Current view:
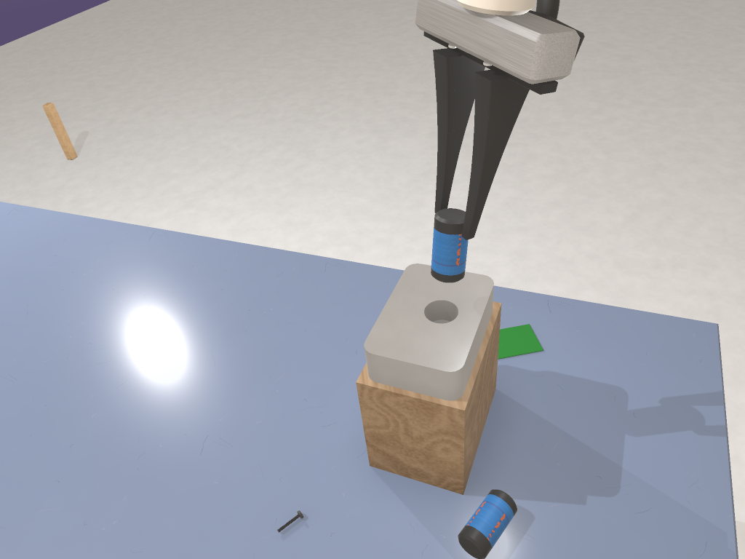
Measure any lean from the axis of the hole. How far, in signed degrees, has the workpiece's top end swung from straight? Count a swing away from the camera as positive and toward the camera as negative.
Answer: +10°
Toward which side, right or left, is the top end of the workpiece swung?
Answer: right
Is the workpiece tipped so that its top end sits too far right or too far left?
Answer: right
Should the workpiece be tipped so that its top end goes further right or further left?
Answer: left
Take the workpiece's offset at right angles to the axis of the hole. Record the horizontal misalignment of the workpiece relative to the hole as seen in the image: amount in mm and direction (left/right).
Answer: 5 mm right
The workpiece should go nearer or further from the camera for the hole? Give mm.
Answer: Nearer, 4 mm.
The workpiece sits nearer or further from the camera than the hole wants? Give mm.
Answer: Further, 4 mm.
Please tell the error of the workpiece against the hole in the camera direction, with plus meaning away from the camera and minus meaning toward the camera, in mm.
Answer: +4 mm
